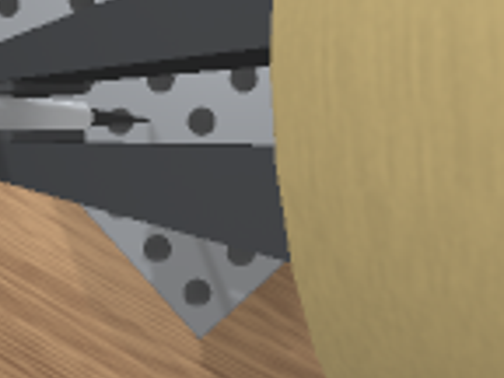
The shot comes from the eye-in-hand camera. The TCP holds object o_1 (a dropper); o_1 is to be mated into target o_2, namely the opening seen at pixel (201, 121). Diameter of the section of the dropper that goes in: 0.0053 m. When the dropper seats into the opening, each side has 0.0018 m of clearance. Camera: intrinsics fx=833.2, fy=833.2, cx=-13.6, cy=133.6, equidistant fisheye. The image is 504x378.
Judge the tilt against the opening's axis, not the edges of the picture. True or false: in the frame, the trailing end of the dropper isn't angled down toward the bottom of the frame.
False
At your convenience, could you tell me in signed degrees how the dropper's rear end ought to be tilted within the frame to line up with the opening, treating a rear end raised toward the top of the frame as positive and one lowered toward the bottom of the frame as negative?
+2°
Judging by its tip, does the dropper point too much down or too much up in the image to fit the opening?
up
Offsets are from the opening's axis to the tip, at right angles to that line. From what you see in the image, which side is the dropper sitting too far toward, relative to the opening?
The left
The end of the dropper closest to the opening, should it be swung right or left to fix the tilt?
It should be swung left.
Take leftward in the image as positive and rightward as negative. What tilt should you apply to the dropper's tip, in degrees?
4°
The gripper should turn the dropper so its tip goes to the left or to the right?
So the tip goes to the left.
